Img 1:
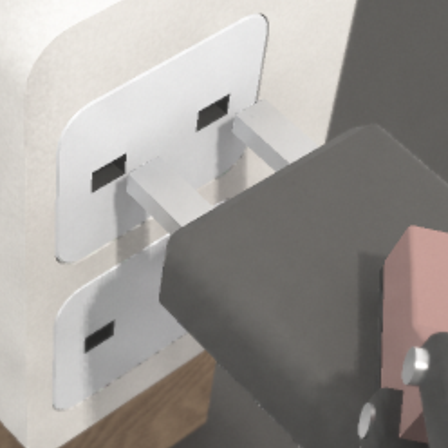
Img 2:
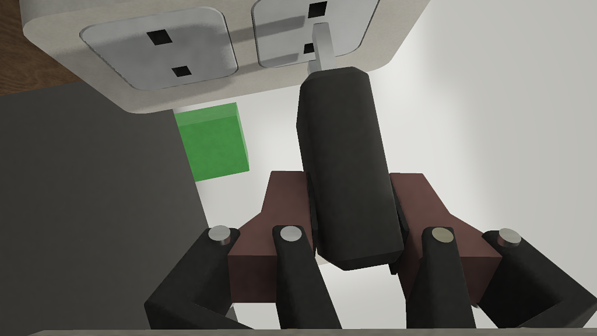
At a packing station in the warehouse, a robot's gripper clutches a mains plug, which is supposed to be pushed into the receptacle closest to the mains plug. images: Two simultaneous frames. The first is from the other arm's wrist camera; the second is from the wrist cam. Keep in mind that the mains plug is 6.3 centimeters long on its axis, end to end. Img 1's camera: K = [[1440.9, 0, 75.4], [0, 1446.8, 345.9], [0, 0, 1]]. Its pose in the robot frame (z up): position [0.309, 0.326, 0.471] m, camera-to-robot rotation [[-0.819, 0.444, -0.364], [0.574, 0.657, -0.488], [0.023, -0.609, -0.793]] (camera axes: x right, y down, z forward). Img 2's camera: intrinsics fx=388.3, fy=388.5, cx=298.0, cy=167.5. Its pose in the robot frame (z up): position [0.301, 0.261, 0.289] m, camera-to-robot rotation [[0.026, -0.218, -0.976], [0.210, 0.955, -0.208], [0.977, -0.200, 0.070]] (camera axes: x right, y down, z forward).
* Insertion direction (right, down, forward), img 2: [-0.21, -0.97, 0.14]
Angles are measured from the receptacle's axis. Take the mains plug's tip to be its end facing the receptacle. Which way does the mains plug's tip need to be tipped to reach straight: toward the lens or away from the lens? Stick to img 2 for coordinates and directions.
Toward the lens, by 2°.
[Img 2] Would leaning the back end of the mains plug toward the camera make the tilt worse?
Yes
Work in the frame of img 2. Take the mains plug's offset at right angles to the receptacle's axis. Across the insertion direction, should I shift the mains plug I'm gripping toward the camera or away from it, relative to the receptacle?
I should shift it toward the camera.
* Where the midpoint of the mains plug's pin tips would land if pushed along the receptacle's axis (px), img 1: (180, 130)
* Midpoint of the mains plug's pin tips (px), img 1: (194, 142)
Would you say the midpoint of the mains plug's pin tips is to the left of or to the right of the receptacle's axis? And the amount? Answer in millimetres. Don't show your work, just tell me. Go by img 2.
0 mm
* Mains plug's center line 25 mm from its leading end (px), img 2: (330, 127)
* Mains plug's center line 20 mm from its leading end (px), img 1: (279, 221)
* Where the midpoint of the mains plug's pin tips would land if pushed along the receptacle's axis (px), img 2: (313, 37)
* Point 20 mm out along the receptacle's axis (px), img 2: (328, 95)
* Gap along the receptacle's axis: 3 mm
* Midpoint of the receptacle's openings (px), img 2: (313, 30)
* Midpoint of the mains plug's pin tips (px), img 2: (316, 47)
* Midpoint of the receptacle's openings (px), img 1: (161, 142)
